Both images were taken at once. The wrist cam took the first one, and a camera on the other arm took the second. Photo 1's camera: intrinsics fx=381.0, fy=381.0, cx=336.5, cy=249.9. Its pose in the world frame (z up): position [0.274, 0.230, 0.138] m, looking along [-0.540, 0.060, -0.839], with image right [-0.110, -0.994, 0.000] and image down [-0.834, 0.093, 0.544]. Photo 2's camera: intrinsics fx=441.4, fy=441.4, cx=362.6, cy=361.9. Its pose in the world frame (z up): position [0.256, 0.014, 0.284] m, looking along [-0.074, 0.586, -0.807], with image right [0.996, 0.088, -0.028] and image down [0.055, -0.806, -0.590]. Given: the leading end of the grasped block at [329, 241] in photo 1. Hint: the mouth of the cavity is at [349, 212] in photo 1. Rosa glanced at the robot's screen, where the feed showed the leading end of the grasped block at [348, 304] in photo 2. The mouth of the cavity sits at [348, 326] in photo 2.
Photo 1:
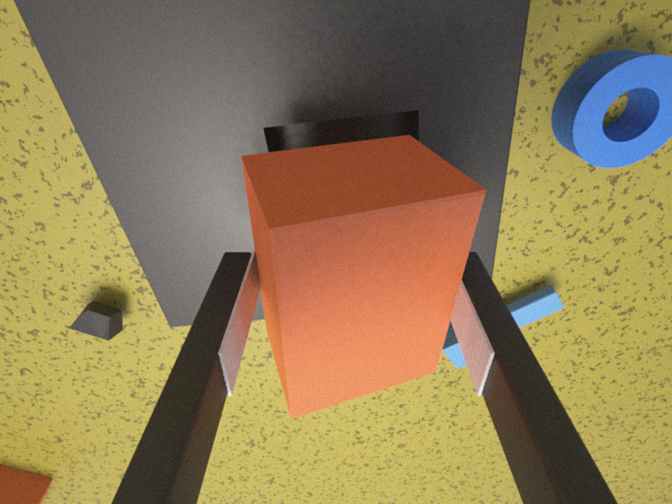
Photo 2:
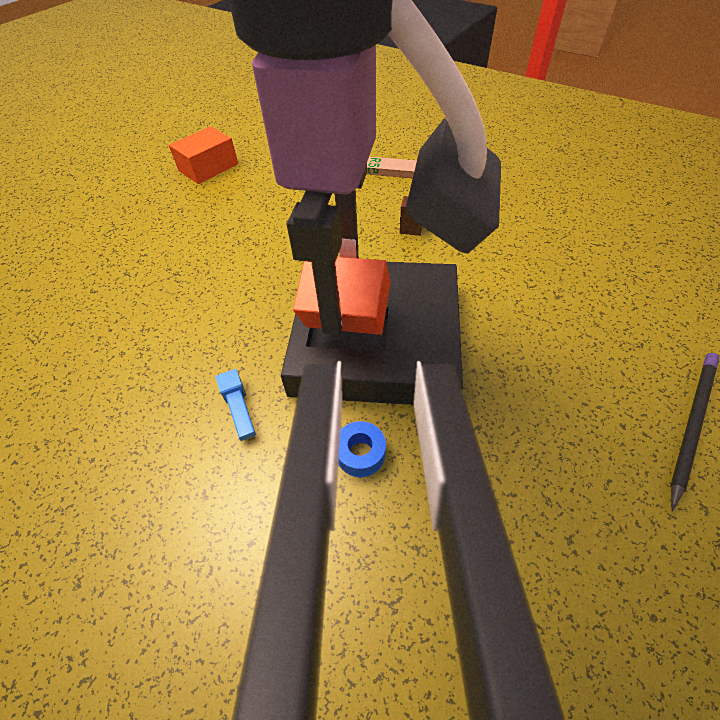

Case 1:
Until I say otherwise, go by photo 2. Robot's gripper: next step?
Swing the grasped block's rear end 9 deg right and 18 deg to the far side, pivoting on its leading end. Twist it 6 deg counterclockwise, as seen from its rear end. Move the grasped block 1.3 mm left and 6.0 mm to the near side. Then slide it straight in.
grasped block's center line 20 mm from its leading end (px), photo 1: [356, 286]
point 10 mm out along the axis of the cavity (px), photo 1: [350, 228]
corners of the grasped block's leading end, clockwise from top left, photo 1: [243, 157], [405, 136], [385, 296], [267, 326]
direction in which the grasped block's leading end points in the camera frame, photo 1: [-0.34, -0.57, 0.75]
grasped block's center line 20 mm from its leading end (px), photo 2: [342, 292]
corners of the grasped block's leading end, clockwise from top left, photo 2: [317, 277], [389, 282], [381, 334], [307, 326]
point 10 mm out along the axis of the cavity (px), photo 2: [347, 317]
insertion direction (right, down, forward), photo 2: [0.03, 0.59, 0.81]
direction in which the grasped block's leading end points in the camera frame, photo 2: [0.16, 0.30, 0.94]
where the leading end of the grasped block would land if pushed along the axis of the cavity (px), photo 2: [349, 320]
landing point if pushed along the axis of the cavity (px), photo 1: [330, 213]
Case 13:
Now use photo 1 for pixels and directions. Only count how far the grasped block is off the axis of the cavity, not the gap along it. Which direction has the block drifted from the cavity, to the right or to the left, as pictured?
It has drifted to the left.
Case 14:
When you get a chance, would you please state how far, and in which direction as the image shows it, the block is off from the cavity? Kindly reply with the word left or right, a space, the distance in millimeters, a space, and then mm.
left 6.2 mm
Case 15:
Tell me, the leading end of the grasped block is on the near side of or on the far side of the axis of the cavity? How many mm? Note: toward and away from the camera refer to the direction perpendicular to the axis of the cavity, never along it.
0.3 mm to the far side
